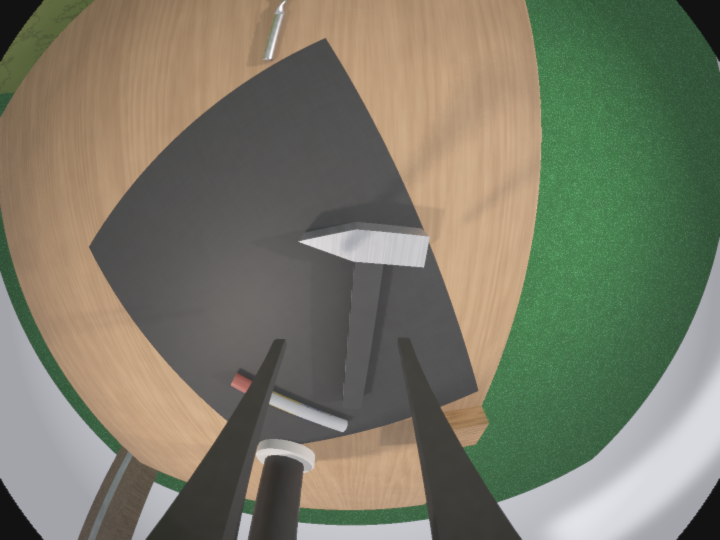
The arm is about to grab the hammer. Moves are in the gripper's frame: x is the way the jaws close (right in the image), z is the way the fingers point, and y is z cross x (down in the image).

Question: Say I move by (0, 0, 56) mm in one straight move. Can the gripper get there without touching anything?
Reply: Yes

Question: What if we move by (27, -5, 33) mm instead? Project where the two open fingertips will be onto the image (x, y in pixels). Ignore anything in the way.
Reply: (338, 303) and (432, 300)

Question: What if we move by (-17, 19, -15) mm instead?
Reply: (258, 382) and (367, 386)

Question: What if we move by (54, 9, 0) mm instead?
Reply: (385, 354) and (484, 345)

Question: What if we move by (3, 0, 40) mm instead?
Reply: (303, 304) and (394, 302)
